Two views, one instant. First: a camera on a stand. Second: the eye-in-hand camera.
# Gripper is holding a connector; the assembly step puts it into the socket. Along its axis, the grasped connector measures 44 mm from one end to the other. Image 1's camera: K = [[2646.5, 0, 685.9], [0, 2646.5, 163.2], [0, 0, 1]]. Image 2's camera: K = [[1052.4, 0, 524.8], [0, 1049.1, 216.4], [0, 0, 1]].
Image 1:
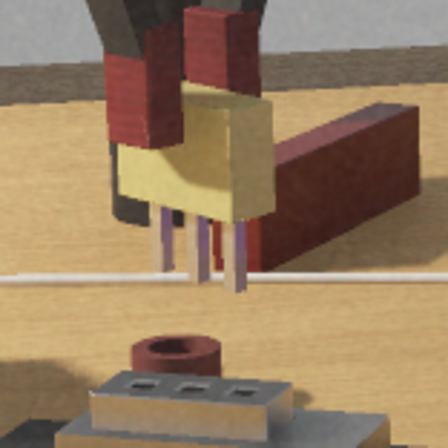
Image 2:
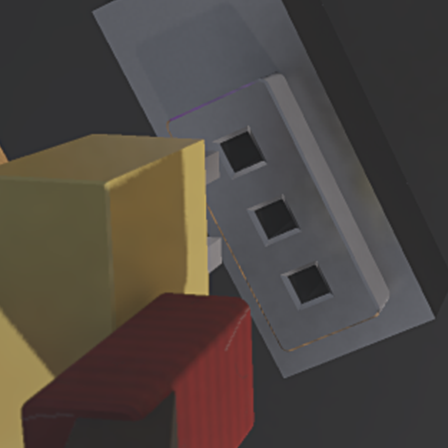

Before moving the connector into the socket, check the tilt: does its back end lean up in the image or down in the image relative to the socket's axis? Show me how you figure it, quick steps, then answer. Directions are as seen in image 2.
Tip at (208, 249)
30 mm back along its center line: (112, 320)
If it were straight, that would be at (106, 327)
The difference has a component of 7.2 px up in the image
At about 8.65 px/mm, that's 7.2 / 8.65 = 0.8 mm
Its back end leans asin(0.8 / 30) = 2° that way, so its tip points down in the image
=> up
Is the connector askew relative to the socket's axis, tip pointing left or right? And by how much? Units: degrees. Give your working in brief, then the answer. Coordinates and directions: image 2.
Tip at (208, 249)
30 mm back along its center line: (112, 320)
If it were straight, that would be at (106, 327)
The difference has a component of 6.4 px right
At about 8.87 px/mm, that's 6.4 / 8.87 = 0.7 mm
Its back end leans asin(0.7 / 30) = 1° that way, so its tip points left
=> left, 1°
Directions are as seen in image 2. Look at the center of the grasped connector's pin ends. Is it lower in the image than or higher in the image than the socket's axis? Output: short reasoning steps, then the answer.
Tip at (208, 249), socket at (274, 220)
Gap along the axis ≈ 25.5 mm
Pushed straight in, it lands at (267, 204)
Its miss has a component of 15.7 px up in the image
Scale that way ≈ 6.03 px/mm
Offset = 15.7 / 6.03 = 2.6 mm
=> higher
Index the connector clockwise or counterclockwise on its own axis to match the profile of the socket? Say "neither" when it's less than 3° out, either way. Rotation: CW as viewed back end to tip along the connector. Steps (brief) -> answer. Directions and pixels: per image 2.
Across its tip, its midline runs from (205, 150) to (211, 344)
Matched to the socket, that would run from (161, 158) to (253, 337)
So it's rolled about 26° clockwise
=> counterclockwise
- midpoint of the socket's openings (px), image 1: (191, 387)
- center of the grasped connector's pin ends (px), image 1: (199, 280)
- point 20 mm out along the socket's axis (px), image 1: (188, 302)
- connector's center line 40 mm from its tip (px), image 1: (193, 108)
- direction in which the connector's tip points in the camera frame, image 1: [-0.01, 0.97, 0.25]
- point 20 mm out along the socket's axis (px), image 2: (230, 256)
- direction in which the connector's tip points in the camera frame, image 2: [0.06, -0.23, 0.97]
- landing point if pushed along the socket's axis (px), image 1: (203, 388)
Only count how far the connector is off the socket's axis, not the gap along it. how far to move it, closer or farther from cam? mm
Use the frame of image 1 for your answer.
farther, 1.2 mm
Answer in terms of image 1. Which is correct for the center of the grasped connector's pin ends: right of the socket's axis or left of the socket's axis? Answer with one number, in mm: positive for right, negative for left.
2.5
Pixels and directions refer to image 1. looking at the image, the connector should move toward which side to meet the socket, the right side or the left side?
the left side
